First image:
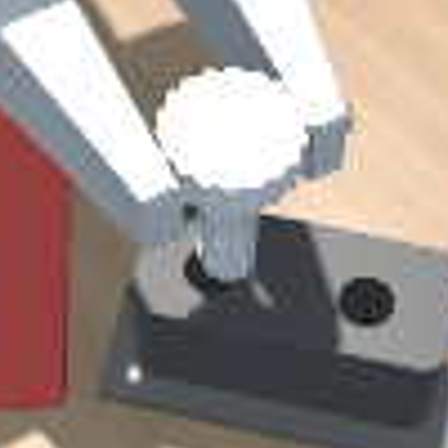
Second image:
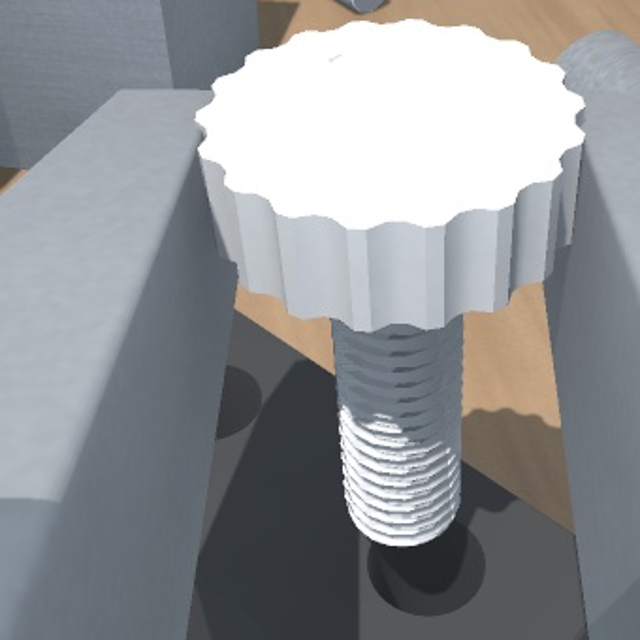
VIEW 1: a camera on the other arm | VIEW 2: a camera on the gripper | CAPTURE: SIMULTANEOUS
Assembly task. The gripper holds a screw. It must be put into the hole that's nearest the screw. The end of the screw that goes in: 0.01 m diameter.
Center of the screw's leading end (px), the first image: [227, 258]

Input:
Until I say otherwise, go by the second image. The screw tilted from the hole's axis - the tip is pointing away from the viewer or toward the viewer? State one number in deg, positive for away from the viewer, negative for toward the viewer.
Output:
0.5
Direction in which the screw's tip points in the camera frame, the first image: [-0.02, 0.38, 0.93]
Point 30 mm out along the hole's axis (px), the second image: [438, 314]
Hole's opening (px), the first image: [211, 269]
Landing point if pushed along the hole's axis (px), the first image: [227, 274]
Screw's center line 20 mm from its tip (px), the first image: [229, 196]
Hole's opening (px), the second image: [426, 562]
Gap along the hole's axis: 5.8 mm
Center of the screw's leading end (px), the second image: [402, 500]
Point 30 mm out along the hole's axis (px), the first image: [208, 180]

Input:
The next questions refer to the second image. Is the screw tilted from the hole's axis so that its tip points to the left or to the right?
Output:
Right

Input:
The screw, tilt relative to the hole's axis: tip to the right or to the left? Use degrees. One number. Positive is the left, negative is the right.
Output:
-1.9

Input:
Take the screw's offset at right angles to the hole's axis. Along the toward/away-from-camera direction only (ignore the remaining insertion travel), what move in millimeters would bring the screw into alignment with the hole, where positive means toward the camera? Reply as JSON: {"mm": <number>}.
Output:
{"mm": 2.1}

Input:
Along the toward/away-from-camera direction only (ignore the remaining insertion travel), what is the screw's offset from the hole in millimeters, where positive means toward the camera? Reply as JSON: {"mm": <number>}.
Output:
{"mm": -2.1}
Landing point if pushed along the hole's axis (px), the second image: [402, 540]

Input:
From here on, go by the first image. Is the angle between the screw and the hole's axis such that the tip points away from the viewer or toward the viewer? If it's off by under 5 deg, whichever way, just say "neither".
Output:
neither
